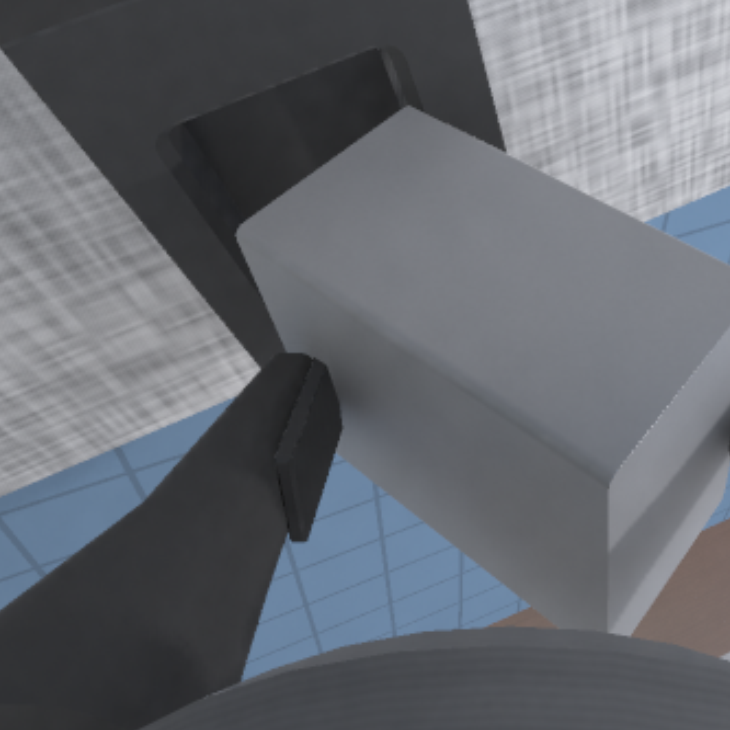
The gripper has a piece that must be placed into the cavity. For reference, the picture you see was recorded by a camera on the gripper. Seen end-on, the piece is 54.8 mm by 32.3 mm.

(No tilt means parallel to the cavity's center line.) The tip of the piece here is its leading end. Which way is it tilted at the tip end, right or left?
left
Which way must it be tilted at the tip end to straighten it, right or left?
right
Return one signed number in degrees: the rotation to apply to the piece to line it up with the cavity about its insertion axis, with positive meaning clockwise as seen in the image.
-8
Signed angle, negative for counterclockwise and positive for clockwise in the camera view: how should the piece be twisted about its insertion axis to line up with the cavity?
-8°
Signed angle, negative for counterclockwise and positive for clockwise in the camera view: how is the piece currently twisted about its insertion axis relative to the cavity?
8°
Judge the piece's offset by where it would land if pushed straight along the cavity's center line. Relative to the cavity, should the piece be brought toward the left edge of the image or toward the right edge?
It should be brought toward the right edge.
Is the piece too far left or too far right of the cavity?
left
